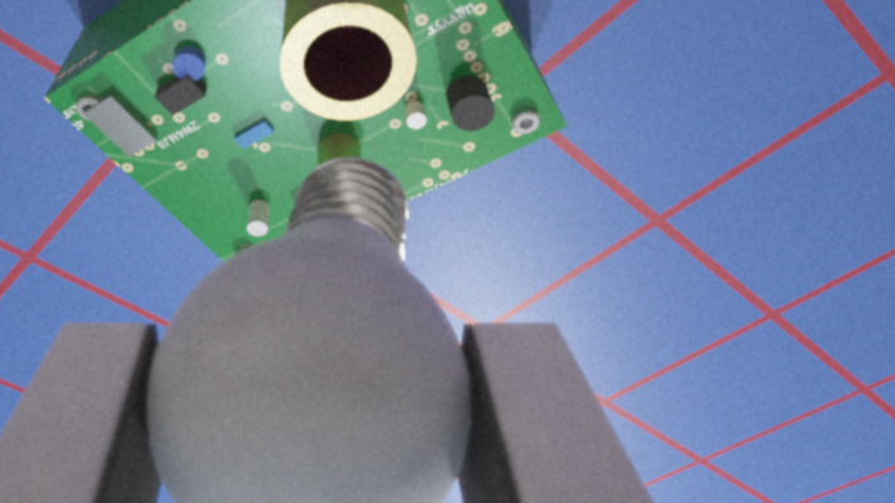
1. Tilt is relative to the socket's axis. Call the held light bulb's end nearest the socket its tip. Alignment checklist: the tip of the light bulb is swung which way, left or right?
right
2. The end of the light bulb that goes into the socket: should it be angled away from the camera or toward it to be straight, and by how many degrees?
Toward the camera, 11°
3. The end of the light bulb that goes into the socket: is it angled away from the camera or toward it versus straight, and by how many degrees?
Away from the camera, 11°
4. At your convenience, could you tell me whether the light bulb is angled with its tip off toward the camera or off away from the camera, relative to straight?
Away
